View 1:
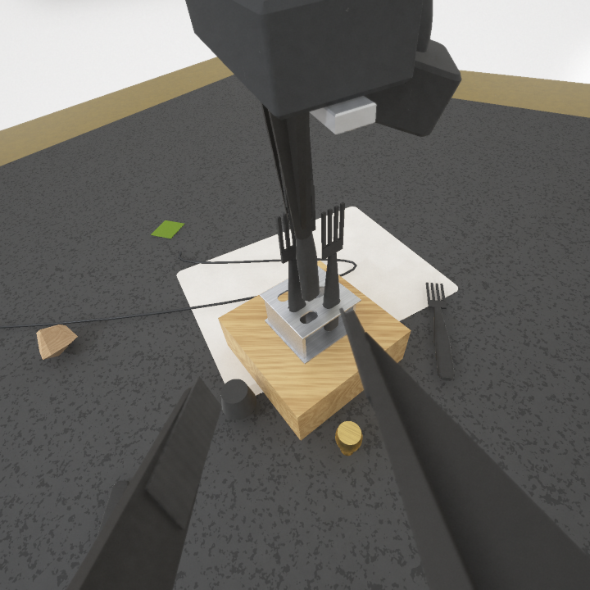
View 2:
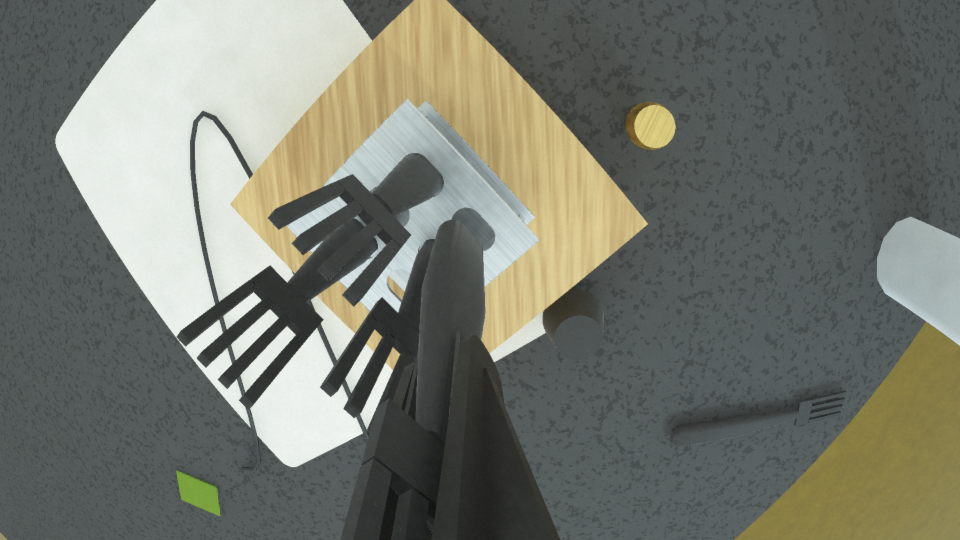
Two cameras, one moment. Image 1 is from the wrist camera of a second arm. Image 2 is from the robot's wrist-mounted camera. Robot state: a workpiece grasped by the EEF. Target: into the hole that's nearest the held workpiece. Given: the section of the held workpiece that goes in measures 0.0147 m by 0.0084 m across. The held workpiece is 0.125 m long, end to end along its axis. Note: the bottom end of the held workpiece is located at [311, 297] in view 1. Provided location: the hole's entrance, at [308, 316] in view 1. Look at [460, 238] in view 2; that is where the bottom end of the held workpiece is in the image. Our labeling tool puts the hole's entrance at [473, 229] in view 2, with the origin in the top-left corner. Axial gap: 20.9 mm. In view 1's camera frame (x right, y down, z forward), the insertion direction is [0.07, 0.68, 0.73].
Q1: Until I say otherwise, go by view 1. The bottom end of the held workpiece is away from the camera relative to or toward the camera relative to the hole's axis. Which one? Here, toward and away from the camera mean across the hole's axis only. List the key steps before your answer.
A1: View 1: leading end at [311, 297], hole at [308, 316]
View 2: leading end at [460, 238], hole at [473, 229]
Let g be the gap along the axis, d the offset away from view 1's camera, and s the offset to the right in view 1
s ≈ 2.7 mm
In view 1 it looks 14.6 mm out along the axis: 0.64 g + 0.77 d - 0.01 s = 14.6
In view 2 it looks -2.6 mm across the axis (right is positive): -0.91 d - 0.41 s = -2.6
Solving: g = 20.9 mm, d = 1.6 mm
Answer: Away
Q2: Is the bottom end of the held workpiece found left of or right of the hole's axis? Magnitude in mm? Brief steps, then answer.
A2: Leading end at [311, 297], hole at [308, 316]
Gap along the axis ≈ 20.9 mm
Pushed straight in, it lands at [312, 315]
Its miss has a component of 3.4 px right
Scale that way ≈ 1.25 px/mm
Offset = 3.4 / 1.25 = 2.7 mm
Answer: 2.7 mm right
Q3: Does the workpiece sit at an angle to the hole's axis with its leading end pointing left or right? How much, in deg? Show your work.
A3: Leading end at [311, 297]
50 mm back along its center line: [305, 249]
If it were straight, that would be at [308, 245]
The difference has a component of 3.4 px left
At about 1.54 px/mm, that's 3.4 / 1.54 = 2.2 mm
Its rear end leans asin(2.2 / 50) = 3° that way, so its leading end points right
Answer: 3 deg right
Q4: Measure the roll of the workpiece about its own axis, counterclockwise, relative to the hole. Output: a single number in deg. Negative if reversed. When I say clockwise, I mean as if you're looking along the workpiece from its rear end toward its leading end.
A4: -2
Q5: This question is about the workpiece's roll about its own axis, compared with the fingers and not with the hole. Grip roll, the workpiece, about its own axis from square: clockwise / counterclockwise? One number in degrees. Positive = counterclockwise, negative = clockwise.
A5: 13
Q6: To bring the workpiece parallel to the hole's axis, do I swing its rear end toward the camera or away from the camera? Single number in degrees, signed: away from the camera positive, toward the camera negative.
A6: 4
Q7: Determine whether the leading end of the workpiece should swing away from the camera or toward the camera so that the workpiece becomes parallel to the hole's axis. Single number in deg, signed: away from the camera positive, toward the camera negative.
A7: -4
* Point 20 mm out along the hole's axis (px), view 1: [307, 300]
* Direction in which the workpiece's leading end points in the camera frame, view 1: [0.11, 0.63, 0.77]
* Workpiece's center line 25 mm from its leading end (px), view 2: [457, 269]
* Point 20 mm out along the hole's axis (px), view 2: [467, 246]
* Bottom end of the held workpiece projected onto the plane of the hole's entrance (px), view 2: [467, 222]
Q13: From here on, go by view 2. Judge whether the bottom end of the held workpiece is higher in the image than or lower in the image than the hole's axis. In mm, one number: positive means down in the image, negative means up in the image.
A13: -2.5
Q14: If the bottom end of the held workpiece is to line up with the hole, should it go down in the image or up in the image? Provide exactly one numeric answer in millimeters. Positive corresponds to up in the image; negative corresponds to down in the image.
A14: -2.5
